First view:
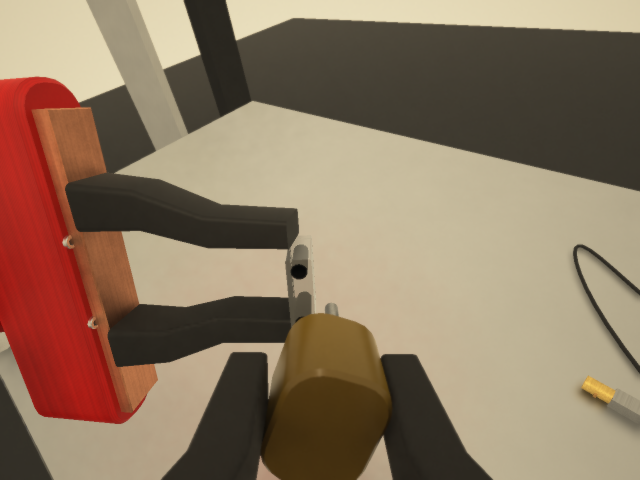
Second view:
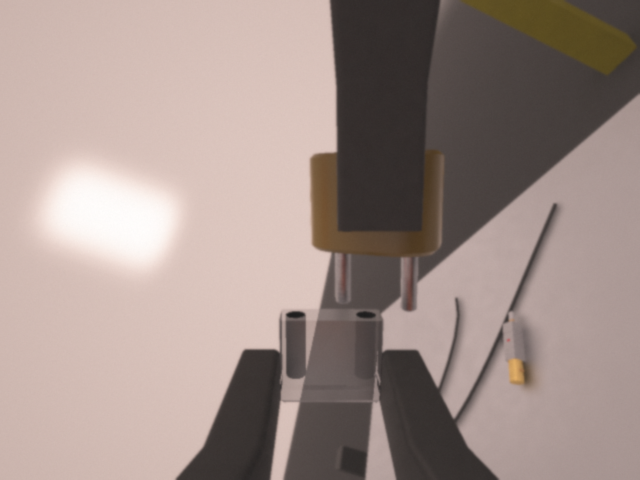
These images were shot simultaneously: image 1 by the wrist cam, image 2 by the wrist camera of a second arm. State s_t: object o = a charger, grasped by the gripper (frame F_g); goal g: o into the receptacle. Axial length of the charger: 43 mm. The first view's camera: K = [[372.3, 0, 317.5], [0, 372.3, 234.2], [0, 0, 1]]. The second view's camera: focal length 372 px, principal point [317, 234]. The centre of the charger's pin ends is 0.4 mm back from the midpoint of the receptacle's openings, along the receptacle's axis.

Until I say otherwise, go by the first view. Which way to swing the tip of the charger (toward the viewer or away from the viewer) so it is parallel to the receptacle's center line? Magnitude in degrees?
Toward, 1 deg

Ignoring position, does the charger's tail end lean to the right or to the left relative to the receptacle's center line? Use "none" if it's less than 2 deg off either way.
none

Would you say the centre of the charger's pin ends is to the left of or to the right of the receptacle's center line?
Right

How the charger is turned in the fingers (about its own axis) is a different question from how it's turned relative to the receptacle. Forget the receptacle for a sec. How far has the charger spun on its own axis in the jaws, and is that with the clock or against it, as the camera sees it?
18 degrees with the clock

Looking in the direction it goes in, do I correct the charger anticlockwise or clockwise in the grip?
anticlockwise

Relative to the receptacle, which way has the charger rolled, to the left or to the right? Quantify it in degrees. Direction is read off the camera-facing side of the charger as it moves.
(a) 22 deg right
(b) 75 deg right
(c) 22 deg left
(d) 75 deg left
a

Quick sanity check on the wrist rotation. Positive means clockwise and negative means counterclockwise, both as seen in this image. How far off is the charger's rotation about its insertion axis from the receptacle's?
22°

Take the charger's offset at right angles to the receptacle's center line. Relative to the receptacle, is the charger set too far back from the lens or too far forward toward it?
Too far back from the lens, 12.3 mm.
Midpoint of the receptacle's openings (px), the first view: [301, 298]
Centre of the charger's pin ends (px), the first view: [321, 331]
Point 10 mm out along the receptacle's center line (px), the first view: [300, 314]
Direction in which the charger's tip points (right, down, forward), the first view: [-0.01, -0.32, 0.95]
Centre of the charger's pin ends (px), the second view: [374, 305]
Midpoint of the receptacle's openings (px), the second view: [330, 314]
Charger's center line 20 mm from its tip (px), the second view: [375, 236]
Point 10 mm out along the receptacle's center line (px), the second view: [331, 278]
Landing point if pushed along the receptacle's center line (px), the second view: [374, 306]
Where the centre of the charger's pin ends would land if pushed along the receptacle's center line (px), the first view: [321, 330]
